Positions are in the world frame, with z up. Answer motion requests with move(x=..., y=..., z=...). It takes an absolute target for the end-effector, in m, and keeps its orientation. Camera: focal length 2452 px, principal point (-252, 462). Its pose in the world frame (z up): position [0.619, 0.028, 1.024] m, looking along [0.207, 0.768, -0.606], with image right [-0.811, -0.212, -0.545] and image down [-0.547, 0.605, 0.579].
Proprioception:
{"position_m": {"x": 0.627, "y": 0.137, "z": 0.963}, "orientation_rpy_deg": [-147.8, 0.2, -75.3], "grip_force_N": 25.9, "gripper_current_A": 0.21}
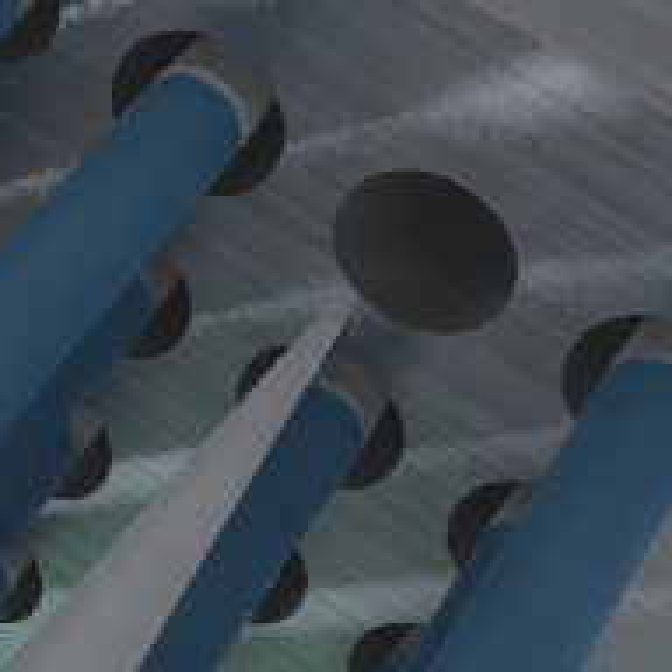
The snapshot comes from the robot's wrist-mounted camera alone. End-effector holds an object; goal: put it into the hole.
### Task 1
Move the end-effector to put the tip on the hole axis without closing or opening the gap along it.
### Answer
move(x=0.624, y=0.132, z=0.963)

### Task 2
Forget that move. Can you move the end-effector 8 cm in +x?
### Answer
move(x=0.707, y=0.137, z=0.963)
